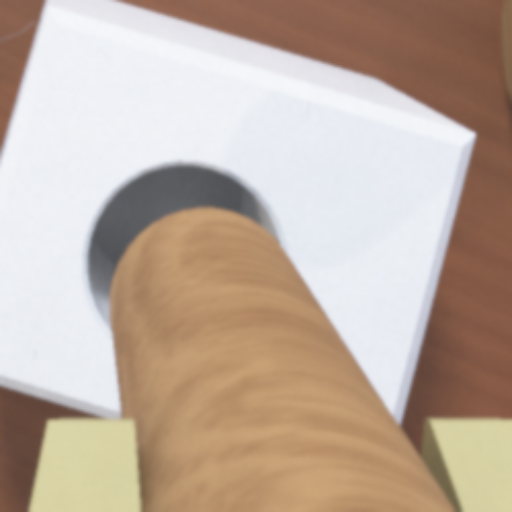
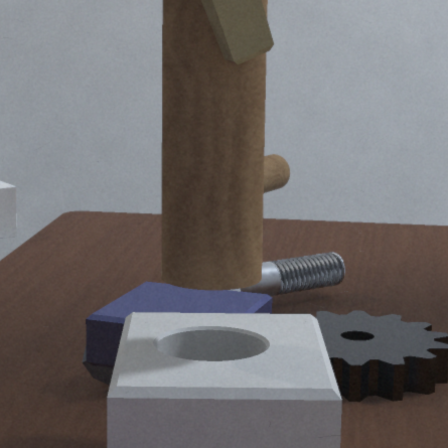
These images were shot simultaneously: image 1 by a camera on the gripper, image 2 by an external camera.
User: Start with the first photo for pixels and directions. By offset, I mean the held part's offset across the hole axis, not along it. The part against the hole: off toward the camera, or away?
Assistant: away
